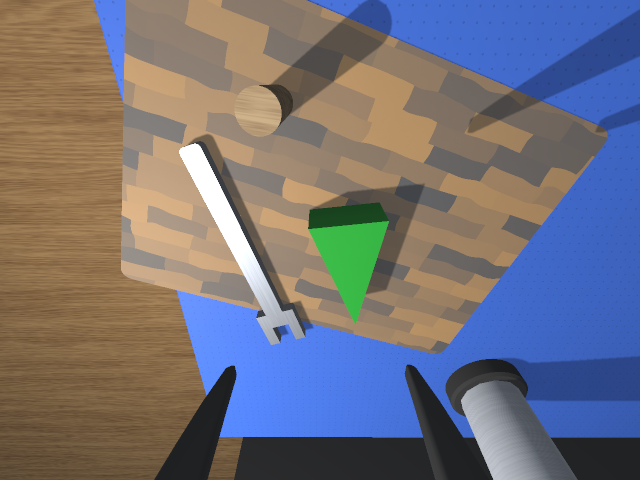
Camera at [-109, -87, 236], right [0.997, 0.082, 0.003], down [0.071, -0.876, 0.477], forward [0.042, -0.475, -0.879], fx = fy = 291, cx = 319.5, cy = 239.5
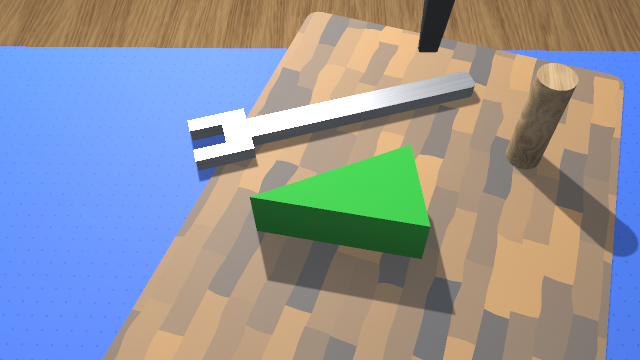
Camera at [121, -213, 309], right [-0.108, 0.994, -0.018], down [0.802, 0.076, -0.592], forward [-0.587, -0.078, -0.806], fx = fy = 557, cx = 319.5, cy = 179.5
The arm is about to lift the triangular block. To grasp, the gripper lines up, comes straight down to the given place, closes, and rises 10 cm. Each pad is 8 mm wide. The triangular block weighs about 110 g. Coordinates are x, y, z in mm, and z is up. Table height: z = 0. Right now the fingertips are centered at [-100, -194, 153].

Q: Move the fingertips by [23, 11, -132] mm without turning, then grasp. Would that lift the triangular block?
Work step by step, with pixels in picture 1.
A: Open fingertips: [305, 220] and [394, 220]
Their height above the table: 21 mm
Way in: clear.
The fingers overlap it by 17 mm from their tips.
Width at the pads: 59 mm
Once gripped, the pads press on it about 5° from head-on.
Weight: about 110 g
Center of mass: [348, 250], 32 mm horizontally from the middle of where it's gripped
The pads can hold that.
Answer: Yes.
